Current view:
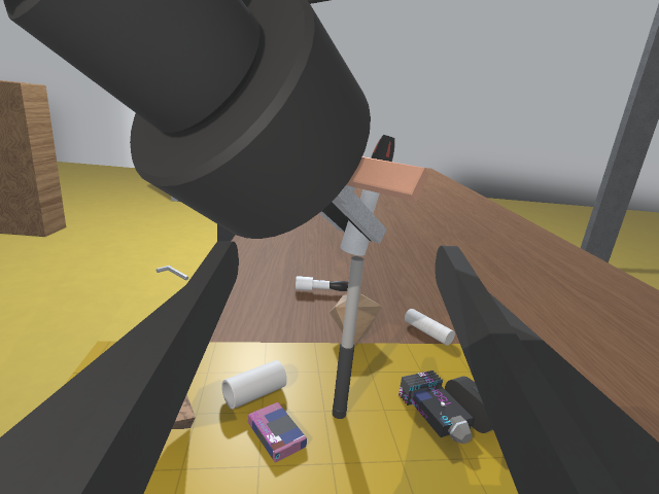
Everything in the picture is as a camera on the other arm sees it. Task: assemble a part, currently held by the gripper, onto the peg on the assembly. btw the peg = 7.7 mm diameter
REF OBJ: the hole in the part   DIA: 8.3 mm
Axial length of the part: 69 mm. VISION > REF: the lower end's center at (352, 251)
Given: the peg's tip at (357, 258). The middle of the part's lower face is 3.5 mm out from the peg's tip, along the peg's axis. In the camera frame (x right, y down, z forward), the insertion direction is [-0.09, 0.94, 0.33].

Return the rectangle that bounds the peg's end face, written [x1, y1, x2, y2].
[351, 256, 364, 261]
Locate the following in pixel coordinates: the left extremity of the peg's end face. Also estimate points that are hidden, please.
(351, 257)
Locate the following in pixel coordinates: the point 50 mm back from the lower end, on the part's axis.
(378, 169)
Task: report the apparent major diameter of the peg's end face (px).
13 px
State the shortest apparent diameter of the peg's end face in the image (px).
4 px
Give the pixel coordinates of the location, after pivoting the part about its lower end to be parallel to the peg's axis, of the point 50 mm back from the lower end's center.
(361, 167)
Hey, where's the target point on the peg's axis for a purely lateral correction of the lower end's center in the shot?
(358, 253)
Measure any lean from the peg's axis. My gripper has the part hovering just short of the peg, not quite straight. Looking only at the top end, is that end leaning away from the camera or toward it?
Away from the camera.
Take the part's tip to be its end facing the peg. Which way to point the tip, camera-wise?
Away from the camera.
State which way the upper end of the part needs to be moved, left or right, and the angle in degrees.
Left, 11 degrees
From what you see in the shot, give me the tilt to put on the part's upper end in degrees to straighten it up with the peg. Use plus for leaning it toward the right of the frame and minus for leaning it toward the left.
-11°
